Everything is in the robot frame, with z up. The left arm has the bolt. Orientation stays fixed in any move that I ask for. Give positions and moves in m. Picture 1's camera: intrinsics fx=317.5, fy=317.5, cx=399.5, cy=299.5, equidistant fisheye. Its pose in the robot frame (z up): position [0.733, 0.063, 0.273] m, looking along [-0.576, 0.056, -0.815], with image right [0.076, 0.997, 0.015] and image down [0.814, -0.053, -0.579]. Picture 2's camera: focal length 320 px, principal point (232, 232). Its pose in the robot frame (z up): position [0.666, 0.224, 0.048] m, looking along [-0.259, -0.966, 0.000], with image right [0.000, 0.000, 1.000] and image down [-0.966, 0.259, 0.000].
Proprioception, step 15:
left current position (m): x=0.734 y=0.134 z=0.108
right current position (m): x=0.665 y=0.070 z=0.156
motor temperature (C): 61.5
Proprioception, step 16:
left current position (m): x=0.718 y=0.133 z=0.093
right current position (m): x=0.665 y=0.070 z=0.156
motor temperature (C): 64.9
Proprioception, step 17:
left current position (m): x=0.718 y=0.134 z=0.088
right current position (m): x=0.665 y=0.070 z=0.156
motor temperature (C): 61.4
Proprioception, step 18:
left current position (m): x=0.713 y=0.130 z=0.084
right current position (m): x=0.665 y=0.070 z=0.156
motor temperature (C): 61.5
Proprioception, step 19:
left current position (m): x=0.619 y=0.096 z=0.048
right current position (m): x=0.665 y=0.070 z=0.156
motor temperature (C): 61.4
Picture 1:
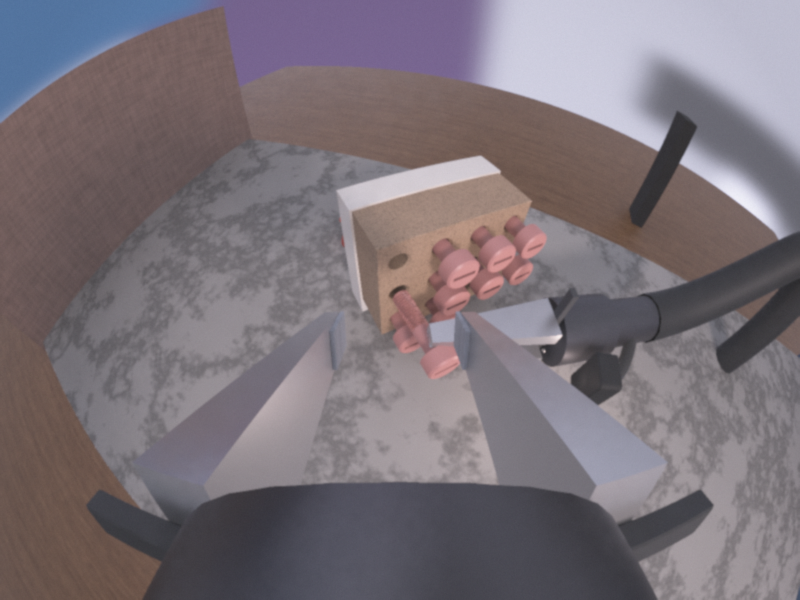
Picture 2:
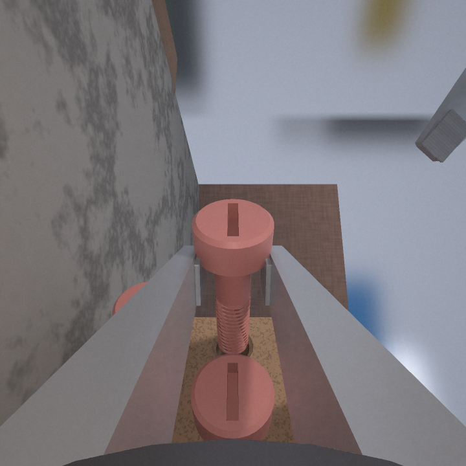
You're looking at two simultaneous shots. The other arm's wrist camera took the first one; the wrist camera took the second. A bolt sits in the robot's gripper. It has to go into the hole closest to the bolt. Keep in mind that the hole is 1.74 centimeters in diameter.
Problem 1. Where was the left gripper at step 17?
x=0.718 y=0.134 z=0.088

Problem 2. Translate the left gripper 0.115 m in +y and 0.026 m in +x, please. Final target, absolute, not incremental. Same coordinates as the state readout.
x=0.645 y=0.211 z=0.048
